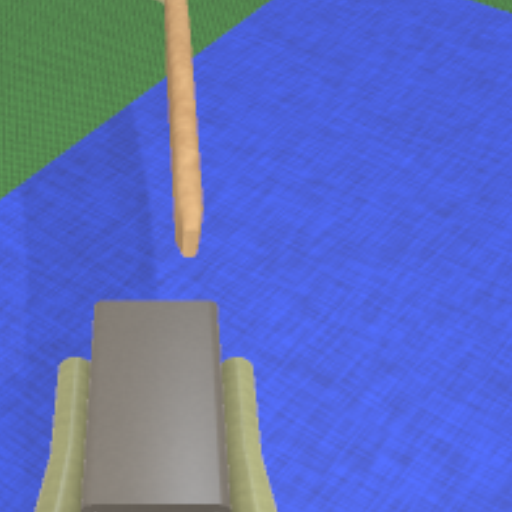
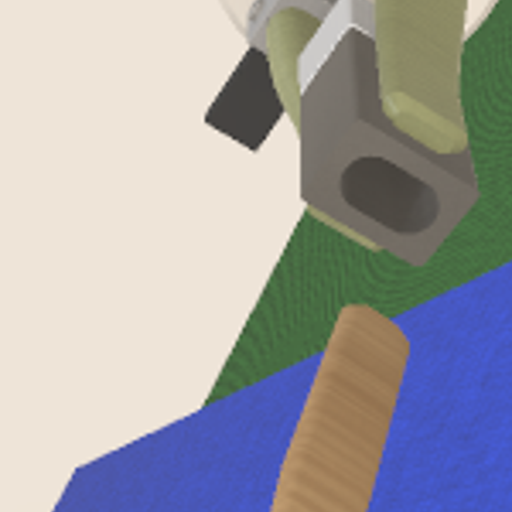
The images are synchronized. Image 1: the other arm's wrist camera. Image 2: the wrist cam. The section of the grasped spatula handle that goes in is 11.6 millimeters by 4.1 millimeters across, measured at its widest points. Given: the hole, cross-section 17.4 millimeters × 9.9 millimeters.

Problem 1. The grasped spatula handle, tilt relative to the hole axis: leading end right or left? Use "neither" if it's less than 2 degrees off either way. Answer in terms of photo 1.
neither
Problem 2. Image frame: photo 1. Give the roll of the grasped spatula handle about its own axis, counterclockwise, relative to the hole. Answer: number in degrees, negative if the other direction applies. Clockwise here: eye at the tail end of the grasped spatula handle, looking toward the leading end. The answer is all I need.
2.2
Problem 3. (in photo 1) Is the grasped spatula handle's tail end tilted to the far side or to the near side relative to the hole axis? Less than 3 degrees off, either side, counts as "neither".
near side
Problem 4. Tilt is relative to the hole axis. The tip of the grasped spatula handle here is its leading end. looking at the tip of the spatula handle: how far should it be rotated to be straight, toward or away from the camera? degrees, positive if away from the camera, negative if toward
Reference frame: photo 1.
-13.7°
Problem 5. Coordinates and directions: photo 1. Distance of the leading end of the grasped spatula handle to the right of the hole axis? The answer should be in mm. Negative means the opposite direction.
6
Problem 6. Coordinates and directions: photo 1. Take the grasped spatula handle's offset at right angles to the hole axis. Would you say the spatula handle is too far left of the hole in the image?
No
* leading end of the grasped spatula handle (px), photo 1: x=190, y=243
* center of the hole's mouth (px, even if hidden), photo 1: x=155, y=367
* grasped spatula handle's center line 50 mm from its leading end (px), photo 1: x=177, y=39
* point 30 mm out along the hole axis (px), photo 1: x=156, y=242
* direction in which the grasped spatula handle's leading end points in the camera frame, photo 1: [0.03, 0.80, -0.60]
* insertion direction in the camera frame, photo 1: [0.00, 0.64, -0.77]
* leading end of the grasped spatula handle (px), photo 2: x=378, y=321
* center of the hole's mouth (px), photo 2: x=390, y=196
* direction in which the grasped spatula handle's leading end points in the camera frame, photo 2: [0.21, -0.49, 0.84]
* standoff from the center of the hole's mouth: 30 mm
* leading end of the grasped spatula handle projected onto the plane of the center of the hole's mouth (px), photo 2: x=369, y=221
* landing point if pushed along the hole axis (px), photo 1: x=195, y=367
